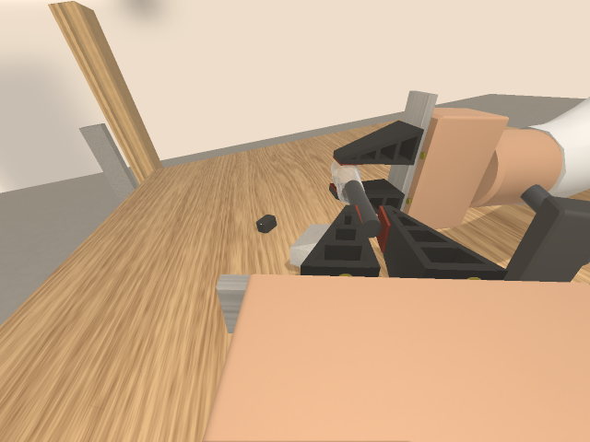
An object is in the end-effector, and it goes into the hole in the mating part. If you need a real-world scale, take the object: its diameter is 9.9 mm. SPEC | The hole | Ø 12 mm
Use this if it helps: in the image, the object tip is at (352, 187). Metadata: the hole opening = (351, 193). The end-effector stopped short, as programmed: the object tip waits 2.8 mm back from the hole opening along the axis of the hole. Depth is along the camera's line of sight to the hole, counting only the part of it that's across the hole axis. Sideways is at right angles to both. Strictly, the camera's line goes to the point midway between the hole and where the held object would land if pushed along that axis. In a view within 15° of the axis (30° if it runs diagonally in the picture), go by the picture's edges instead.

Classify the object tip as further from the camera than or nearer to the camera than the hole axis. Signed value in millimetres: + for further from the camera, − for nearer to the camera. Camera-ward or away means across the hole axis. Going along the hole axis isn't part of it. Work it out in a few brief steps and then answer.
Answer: Leading end at (352, 187), hole at (351, 193)
Gap along the axis ≈ 2.8 mm
Pushed straight in, it lands at (351, 185)
Its miss has a component of 7.1 px nearer to the camera
Scale that way ≈ 1.48 px/mm
Offset = 7.1 / 1.48 = 4.8 mm
Final answer: -4.8
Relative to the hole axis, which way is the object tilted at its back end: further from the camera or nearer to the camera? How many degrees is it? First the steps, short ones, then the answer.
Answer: Leading end at (352, 187)
30 mm back along its center line: (364, 214)
If it were straight, that would be at (360, 214)
The difference has a component of 1.2 px further from the camera
At about 1.72 px/mm, that's 1.2 / 1.72 = 0.7 mm
Its back end leans asin(0.7 / 30) = 1° that way, so its leading end points nearer to the camera
Final answer: Further, 1°
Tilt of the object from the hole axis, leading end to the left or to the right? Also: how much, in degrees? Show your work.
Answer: Leading end at (352, 187)
30 mm back along its center line: (364, 214)
If it were straight, that would be at (360, 214)
The difference has a component of 3.6 px to the right
At about 2.1 px/mm, that's 3.6 / 2.1 = 1.7 mm
Its back end leans asin(1.7 / 30) = 3° that way, so its leading end points to the left
Final answer: Left, 3°
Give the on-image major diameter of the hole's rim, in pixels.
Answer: 20 px
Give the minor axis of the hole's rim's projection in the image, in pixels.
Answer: 17 px
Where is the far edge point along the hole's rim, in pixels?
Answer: (353, 201)
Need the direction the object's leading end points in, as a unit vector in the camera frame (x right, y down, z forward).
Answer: [-0.02, -0.54, 0.84]
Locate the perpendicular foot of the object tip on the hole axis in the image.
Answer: (351, 195)
